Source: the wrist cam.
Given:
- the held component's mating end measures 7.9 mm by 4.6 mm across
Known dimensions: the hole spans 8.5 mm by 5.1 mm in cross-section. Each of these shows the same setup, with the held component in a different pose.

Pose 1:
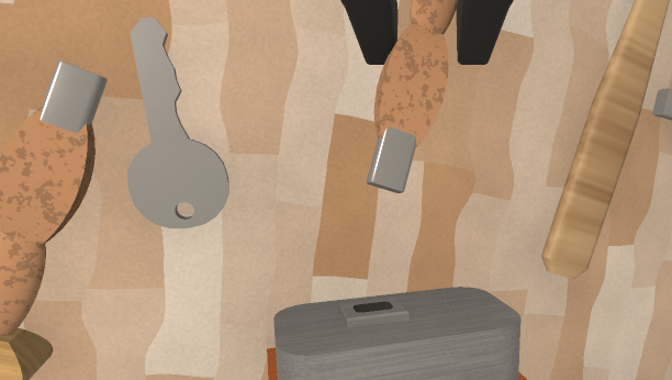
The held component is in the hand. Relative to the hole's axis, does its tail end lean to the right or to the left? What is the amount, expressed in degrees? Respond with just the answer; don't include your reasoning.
16 deg right
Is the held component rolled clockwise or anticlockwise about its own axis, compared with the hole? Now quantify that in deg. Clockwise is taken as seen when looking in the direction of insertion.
1 deg clockwise
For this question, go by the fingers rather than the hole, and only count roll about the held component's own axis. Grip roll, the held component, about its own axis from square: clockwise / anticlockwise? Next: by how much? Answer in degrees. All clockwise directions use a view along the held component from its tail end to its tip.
20 deg anticlockwise
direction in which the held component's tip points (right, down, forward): [-0.25, 0.96, -0.09]
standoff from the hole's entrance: 2.63 cm

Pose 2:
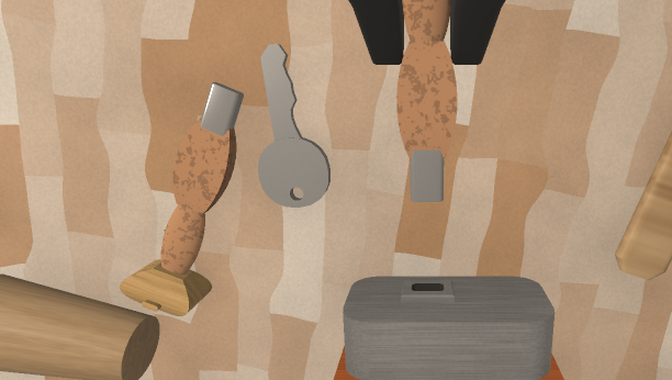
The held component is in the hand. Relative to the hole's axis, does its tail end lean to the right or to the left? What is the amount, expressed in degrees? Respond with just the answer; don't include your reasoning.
0 deg
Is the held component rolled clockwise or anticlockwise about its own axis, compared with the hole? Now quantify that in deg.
0 deg
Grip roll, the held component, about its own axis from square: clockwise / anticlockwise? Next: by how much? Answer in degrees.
0 deg
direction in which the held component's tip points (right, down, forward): [0.00, 0.96, 0.28]
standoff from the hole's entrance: 2.43 cm

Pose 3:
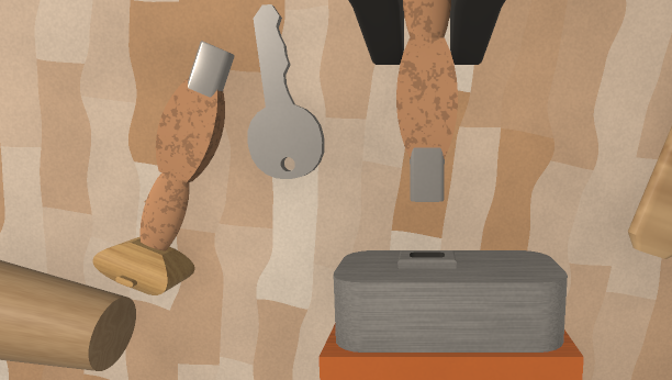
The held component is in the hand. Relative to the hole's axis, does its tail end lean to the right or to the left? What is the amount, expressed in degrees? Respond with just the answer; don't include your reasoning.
0 deg
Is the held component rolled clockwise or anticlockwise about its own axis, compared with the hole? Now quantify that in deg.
0 deg
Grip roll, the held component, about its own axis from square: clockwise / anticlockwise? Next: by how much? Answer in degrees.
0 deg
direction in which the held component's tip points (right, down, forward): [0.00, 0.98, 0.19]
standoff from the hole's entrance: 1.32 cm
